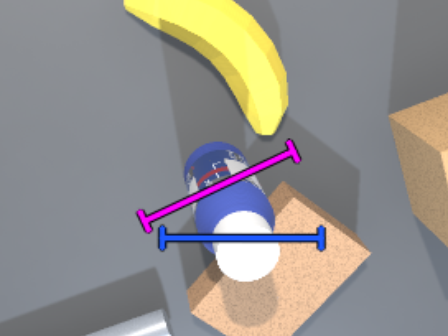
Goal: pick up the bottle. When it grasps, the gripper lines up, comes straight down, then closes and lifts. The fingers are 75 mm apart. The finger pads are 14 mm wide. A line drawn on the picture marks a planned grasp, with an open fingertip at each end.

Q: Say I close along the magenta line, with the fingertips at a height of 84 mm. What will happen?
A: The fingers miss it, and close on air.
